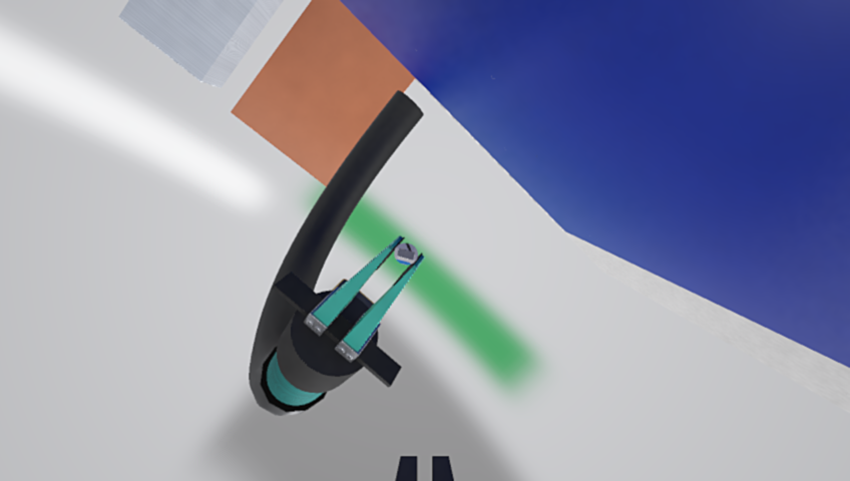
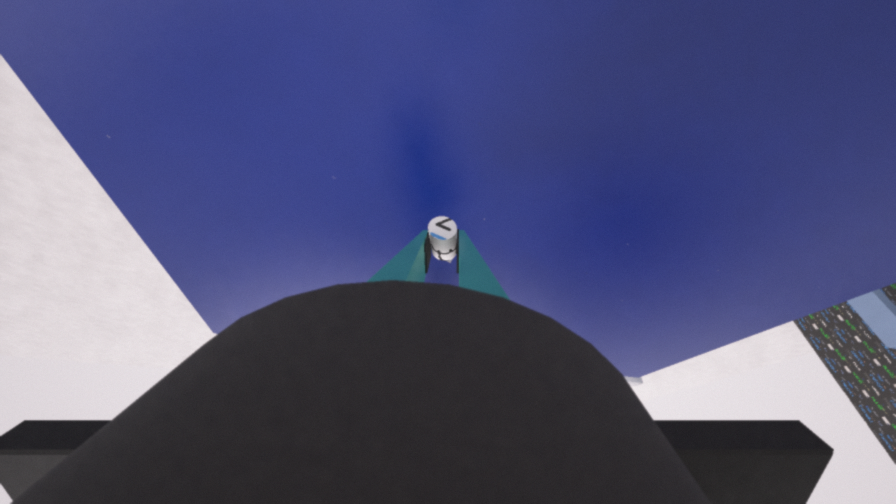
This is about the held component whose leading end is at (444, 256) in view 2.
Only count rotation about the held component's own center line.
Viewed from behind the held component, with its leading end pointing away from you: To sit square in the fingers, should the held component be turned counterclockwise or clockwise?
counterclockwise

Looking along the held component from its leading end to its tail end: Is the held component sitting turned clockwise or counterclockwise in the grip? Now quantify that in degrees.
counterclockwise, 26°

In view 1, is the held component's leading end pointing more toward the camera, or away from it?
toward
